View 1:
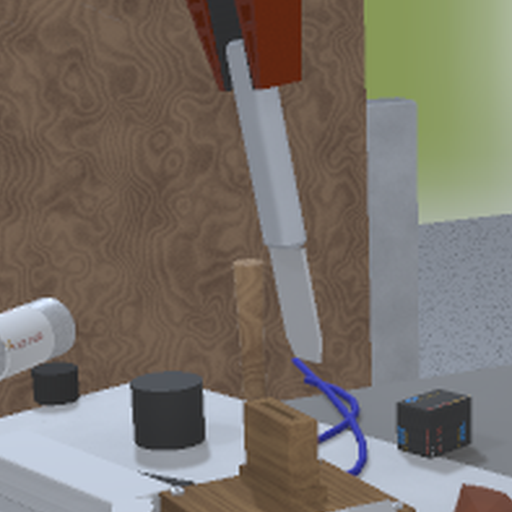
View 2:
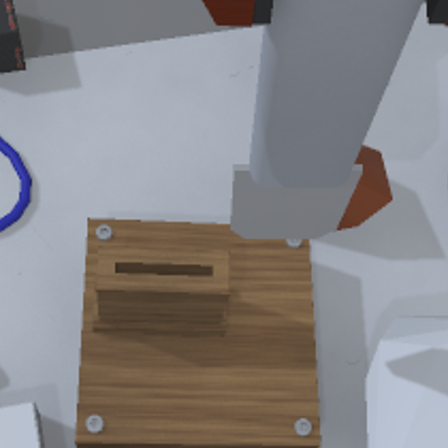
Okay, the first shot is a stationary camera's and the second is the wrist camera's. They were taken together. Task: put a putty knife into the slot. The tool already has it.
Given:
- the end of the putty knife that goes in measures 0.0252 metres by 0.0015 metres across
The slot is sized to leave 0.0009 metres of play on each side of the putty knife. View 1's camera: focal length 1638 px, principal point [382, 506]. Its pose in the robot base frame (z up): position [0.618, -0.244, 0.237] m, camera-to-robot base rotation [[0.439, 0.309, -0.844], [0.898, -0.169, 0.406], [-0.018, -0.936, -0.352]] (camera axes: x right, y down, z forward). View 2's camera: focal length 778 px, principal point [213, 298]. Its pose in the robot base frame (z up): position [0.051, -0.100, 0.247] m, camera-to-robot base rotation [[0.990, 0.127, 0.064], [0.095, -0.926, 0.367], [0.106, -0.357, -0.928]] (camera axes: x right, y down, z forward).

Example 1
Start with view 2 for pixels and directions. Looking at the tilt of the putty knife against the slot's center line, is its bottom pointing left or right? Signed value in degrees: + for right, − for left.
+4
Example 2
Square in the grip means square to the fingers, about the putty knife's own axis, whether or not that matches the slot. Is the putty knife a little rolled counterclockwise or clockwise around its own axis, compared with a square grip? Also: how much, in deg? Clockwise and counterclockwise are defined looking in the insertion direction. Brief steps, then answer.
Across its bottom, its midline runs from [244, 237] to [316, 237]
Square in the fingers, that would run from [244, 237] to [316, 237]
So it's rolled about 0°
Final answer: 0 degrees
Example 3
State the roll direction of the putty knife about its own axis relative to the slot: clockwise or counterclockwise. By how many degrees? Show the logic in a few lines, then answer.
Across its bottom, its midline runs from [244, 237] to [316, 237]
Matched to the slot, that would run from [244, 237] to [316, 237]
So it's rolled about 0°
Final answer: 0 degrees
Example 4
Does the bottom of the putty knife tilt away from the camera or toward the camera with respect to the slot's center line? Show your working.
If it were straight, the putty knife would be seen about 28° from end-on
It's seen about 19° from end-on
Its back end leans 28 - 19 = 9° toward the camera, so its bottom points away from the camera
Final answer: Away
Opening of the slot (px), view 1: [279, 410]
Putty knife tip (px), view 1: [308, 360]
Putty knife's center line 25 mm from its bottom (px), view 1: [295, 294]
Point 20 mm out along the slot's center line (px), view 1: [277, 360]
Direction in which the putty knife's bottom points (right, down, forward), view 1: [0.17, 0.93, 0.32]
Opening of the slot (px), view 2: [164, 269]
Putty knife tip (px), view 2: [280, 237]
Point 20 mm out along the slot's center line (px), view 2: [168, 238]
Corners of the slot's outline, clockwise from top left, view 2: [115, 261], [212, 265], [213, 276], [115, 273]
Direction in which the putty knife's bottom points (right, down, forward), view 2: [0.00, 0.25, 0.97]
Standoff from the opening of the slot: 26.8 mm
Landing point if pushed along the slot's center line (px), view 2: [262, 278]
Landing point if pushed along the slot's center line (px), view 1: [310, 429]
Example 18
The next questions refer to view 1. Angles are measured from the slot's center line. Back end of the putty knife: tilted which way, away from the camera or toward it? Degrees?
Away from the camera, 2°
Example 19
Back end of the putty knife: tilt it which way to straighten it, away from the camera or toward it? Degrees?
Toward the camera, 2°
